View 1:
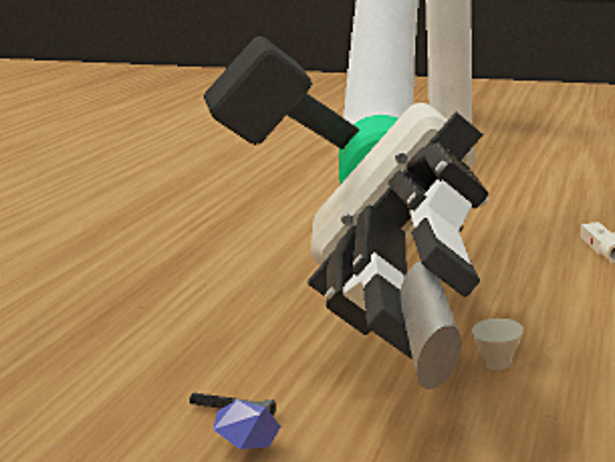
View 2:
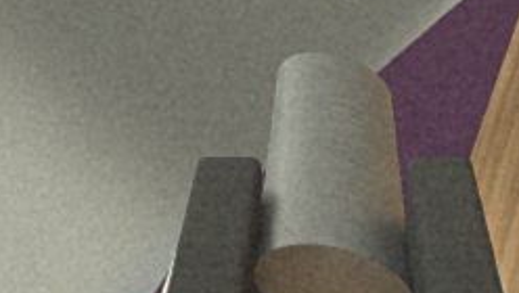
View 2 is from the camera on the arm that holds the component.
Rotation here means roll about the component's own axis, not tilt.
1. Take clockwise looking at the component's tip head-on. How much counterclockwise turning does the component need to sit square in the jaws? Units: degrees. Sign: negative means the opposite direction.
-19
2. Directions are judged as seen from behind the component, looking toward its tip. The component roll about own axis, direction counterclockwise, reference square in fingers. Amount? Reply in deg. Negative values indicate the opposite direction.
-19
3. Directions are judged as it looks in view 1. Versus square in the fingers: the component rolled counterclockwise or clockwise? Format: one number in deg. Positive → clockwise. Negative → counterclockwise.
-19
